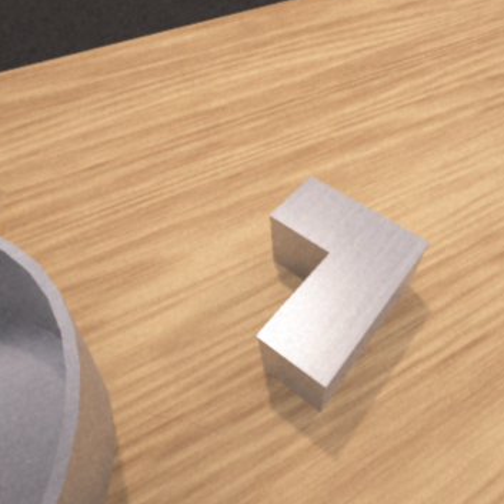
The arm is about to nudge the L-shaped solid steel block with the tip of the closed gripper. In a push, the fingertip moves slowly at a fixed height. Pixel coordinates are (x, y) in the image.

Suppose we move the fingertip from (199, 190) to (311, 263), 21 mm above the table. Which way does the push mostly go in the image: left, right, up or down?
right

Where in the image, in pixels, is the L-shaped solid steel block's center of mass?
(336, 283)

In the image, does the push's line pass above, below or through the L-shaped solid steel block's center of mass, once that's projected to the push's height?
Through it

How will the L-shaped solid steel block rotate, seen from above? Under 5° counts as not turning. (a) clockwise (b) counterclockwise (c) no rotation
c
